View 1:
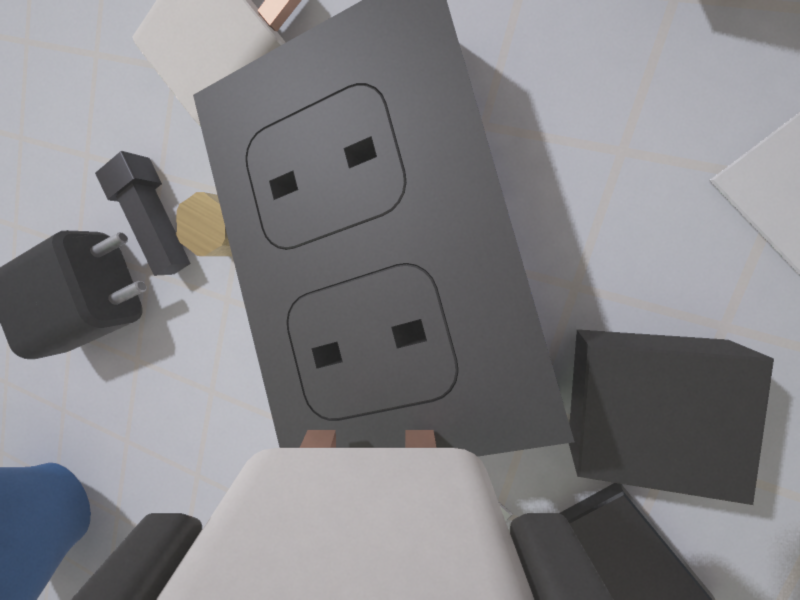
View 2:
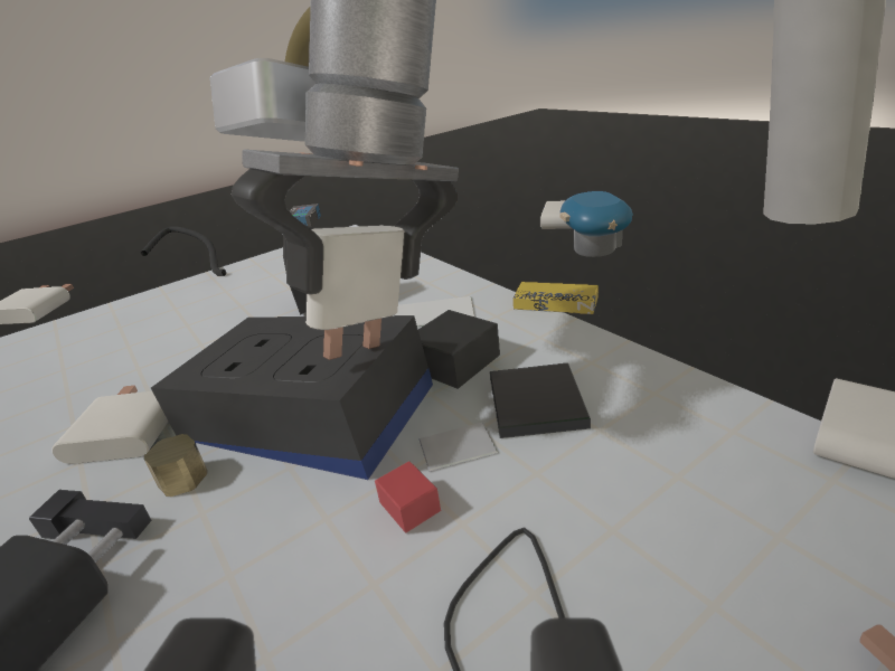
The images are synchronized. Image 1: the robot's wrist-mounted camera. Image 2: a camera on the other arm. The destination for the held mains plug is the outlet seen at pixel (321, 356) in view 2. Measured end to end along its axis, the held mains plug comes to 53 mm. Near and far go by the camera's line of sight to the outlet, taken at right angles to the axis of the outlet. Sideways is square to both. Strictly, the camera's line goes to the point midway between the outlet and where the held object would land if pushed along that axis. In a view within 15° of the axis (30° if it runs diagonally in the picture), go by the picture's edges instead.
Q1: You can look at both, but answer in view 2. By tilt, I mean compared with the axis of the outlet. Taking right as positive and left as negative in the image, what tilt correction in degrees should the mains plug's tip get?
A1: 20°
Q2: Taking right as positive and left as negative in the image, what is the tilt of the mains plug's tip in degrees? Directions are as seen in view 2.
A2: -20°
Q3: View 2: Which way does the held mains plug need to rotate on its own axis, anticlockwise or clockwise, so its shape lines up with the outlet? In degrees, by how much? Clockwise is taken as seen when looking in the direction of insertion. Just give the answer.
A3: anticlockwise, 17 deg
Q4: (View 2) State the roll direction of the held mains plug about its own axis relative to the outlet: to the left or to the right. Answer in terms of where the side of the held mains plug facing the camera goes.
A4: left
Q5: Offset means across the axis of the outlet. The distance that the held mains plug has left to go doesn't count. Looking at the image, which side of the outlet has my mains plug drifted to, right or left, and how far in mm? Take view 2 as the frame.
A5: Right, 13.6 mm
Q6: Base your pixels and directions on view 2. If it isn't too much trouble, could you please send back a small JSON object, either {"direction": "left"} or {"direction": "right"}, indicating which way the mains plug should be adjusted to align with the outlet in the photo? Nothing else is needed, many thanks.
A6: {"direction": "left"}
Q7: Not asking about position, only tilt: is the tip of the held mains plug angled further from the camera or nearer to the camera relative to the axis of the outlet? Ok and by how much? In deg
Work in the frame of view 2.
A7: nearer, 3 deg
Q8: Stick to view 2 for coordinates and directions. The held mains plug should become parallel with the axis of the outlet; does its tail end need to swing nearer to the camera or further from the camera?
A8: nearer
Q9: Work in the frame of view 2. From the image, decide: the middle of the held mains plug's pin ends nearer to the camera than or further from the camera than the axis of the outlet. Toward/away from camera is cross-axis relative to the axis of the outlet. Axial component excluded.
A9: nearer
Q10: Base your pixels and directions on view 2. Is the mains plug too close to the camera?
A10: Yes.
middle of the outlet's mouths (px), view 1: (366, 344)
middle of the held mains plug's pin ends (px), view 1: (370, 437)
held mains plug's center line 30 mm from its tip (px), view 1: (357, 536)
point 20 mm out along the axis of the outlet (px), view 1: (325, 358)
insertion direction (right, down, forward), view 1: [0.31, -0.03, 0.95]
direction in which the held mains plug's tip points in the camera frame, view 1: [0.00, -0.18, 0.98]
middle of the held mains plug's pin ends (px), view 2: (352, 352)
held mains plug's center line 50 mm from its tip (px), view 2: (359, 237)
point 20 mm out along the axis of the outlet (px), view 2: (307, 318)
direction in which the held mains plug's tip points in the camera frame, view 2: [-0.11, 0.94, 0.31]
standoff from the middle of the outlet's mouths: 4.6 mm
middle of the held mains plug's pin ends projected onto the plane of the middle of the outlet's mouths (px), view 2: (355, 360)
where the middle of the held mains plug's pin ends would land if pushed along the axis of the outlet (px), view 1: (377, 430)
